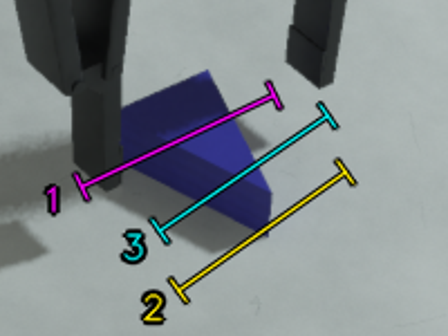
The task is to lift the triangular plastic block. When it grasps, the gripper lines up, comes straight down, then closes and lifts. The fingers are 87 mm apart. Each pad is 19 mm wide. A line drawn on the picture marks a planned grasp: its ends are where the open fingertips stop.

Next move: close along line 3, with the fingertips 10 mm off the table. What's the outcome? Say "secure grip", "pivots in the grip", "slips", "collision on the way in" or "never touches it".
secure grip
